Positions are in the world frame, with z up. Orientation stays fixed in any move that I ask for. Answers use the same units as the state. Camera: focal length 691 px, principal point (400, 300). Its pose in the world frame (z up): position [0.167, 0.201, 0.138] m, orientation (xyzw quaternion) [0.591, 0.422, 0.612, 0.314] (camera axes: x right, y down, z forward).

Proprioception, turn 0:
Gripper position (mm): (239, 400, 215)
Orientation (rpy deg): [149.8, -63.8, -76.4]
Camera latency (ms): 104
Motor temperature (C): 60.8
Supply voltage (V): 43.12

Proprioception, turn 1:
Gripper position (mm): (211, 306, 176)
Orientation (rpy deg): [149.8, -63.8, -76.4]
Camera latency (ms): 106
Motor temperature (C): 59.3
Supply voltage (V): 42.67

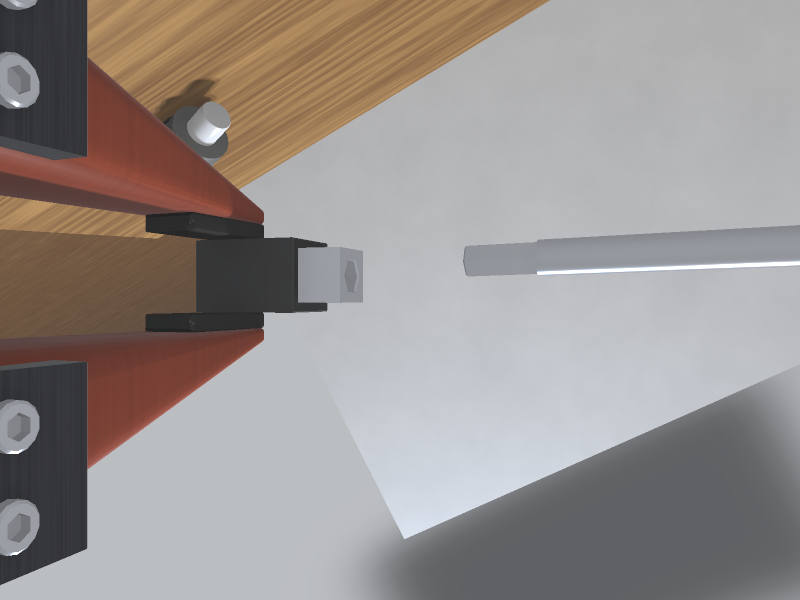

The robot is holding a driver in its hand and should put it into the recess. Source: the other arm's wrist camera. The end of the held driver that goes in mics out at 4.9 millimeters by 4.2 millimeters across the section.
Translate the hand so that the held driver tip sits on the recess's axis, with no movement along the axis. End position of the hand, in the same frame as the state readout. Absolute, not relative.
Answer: (214, 306, 178)

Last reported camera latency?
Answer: 106 ms
